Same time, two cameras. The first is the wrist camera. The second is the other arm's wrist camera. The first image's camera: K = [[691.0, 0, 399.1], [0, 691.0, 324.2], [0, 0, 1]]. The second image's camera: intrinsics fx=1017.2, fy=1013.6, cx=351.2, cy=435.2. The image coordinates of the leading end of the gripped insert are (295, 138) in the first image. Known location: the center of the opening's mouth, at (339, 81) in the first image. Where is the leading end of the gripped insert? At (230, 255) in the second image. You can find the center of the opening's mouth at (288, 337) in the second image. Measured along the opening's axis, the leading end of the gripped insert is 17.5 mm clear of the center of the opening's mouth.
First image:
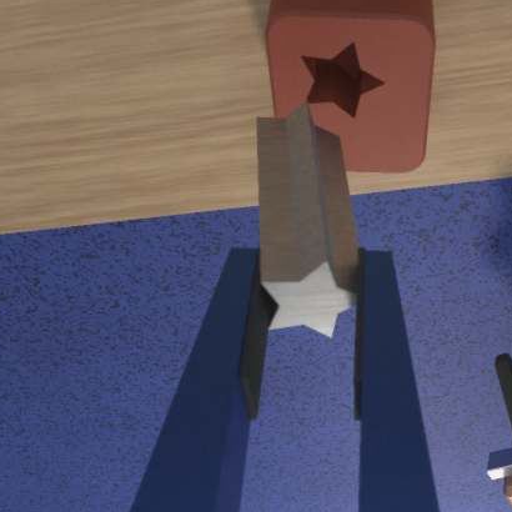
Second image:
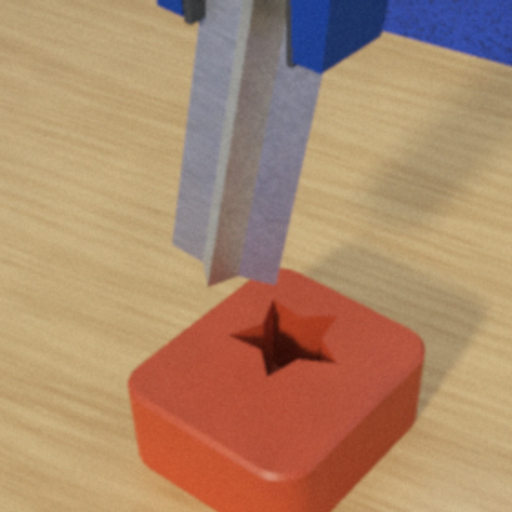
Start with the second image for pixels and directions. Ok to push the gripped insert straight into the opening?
Not yet. Tilt the gripped insert's tail end 10° left, pivoting on its tip. Shift the gripped insert 10.5 mm right and 3.2 mm to the near side. Then guide it straight in.
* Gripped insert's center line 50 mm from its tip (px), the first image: (309, 279)
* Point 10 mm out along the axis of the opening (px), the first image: (338, 105)
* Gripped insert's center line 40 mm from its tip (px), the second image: (266, 51)
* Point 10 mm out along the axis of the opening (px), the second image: (288, 297)
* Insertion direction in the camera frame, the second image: [-0.05, 0.67, 0.74]
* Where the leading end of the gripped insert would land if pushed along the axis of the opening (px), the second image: (234, 326)
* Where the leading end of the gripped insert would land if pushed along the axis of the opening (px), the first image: (301, 95)
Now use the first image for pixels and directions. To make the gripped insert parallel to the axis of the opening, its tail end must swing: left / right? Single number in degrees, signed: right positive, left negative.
-7
